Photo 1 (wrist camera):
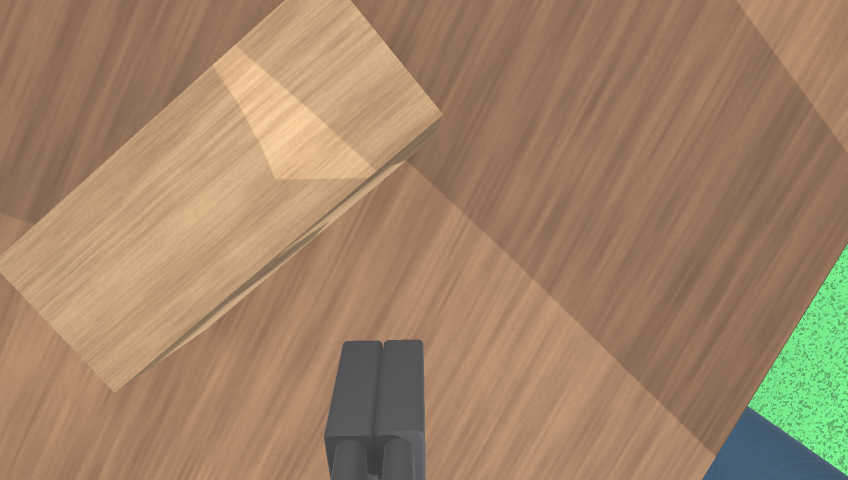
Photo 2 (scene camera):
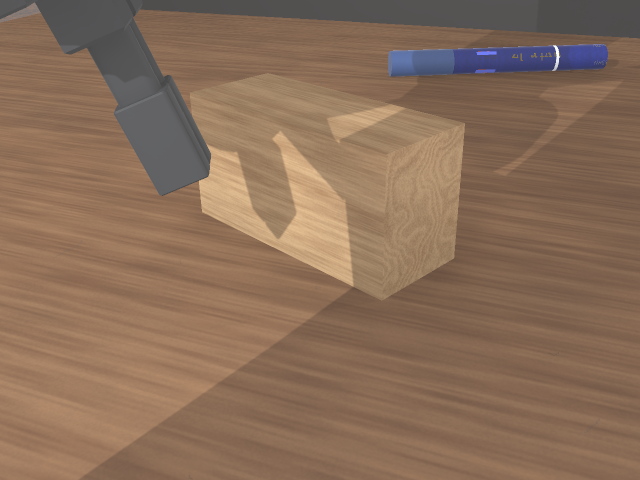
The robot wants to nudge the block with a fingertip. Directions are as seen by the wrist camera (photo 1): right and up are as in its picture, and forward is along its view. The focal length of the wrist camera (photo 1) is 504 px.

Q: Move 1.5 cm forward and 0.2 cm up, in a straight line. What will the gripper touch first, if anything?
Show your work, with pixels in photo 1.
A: Path of the gripper's tip: (384, 365) to (389, 344)
Height above the table: 3.9 cm to 2.4 cm
Nothing is in the way.
Answer: Nothing

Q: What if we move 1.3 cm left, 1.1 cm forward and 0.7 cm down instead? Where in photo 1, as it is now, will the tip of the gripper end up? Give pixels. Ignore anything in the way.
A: (339, 380)
